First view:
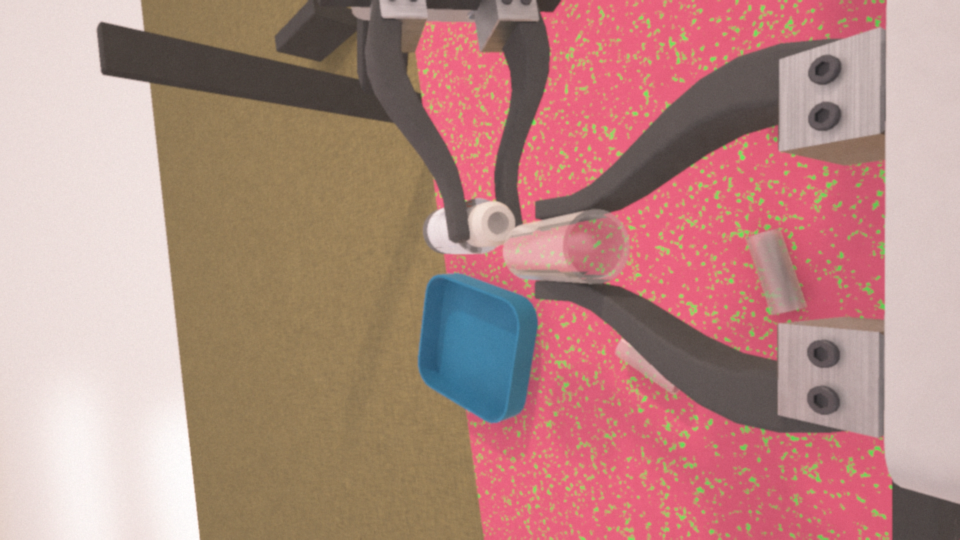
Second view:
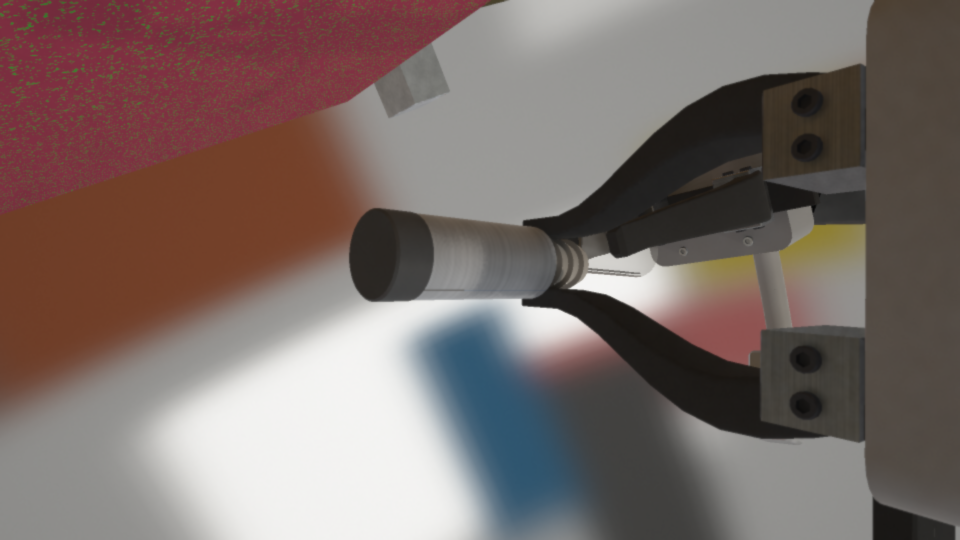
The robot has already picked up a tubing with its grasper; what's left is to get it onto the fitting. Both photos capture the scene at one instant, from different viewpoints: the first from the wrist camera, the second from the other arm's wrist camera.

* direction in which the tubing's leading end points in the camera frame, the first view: [-0.28, -0.01, 0.96]
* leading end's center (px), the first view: (529, 251)
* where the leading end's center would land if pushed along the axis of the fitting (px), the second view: (547, 242)
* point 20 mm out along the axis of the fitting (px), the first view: (519, 220)

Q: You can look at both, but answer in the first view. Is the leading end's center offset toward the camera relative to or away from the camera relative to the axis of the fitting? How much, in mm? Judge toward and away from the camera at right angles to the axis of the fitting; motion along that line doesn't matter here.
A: away, 8.4 mm

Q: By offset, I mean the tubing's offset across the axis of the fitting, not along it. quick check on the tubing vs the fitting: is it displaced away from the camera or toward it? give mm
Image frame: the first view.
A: away from the camera, 8.4 mm
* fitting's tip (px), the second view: (572, 264)

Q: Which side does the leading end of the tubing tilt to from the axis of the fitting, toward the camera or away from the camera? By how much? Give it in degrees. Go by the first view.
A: away, 2 deg

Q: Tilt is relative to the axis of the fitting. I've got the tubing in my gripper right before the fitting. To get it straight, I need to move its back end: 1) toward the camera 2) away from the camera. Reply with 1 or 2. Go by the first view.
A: 2
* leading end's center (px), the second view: (560, 243)
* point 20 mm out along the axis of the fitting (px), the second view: (606, 266)

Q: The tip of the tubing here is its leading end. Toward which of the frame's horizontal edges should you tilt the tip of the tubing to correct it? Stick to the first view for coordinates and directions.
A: Toward the top edge

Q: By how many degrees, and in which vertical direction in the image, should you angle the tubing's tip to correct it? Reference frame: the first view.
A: 2° up
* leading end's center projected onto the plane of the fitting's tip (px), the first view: (521, 251)
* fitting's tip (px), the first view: (498, 223)

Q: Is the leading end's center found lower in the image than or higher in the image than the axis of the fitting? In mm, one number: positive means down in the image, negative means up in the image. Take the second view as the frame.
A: -7.1

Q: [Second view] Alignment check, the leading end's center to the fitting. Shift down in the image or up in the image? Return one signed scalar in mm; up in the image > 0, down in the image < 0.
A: -7.1
